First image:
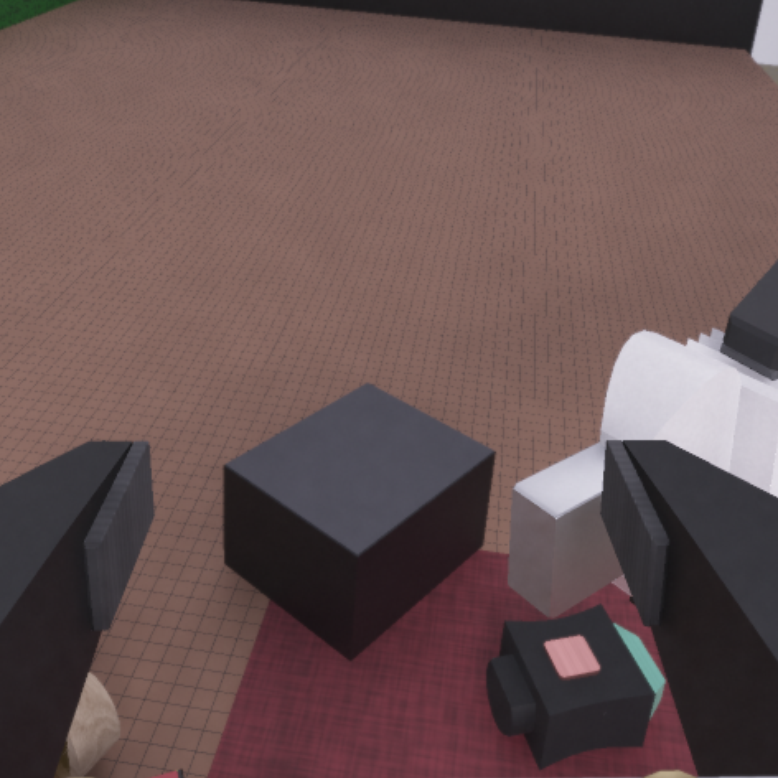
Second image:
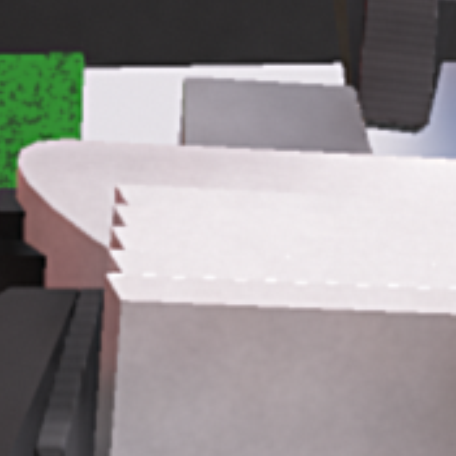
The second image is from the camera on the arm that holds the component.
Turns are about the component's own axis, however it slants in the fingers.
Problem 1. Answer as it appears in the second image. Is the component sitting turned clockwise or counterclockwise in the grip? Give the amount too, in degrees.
Clockwise, 5 degrees
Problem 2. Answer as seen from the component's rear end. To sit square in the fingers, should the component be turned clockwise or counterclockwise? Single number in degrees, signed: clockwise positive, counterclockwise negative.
-5
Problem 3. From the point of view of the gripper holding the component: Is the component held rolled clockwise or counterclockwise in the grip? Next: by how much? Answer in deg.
Clockwise, 5 degrees
